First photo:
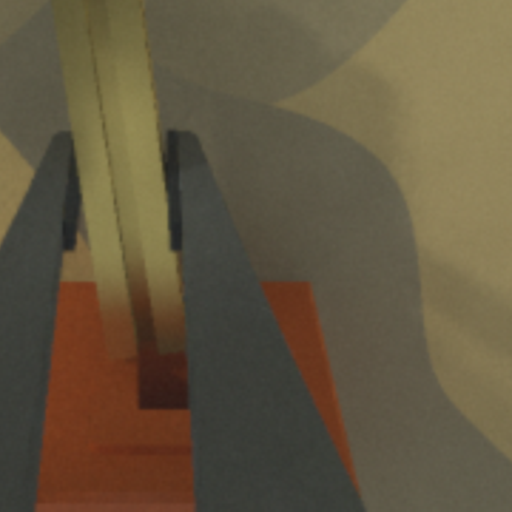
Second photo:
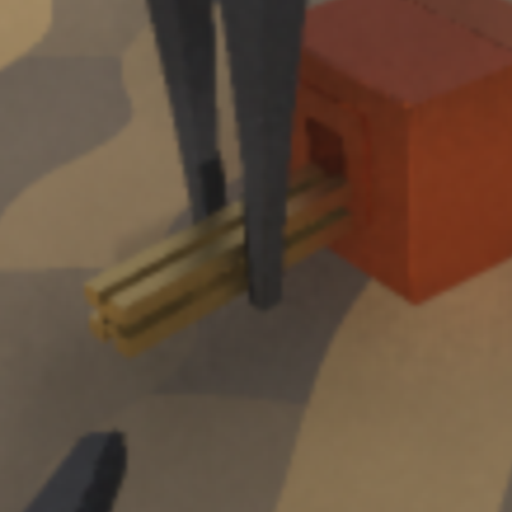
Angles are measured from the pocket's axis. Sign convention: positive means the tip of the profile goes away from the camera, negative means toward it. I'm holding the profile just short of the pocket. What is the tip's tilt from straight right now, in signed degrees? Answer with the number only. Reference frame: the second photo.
6
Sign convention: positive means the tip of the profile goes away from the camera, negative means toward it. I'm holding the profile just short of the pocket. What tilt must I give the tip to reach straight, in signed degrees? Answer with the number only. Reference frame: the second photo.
-6
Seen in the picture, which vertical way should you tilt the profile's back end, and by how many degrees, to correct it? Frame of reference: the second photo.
Up, 4°
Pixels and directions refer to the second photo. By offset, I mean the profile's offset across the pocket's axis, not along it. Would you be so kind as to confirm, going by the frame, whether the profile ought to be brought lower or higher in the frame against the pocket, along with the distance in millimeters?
Higher, 7.7 mm
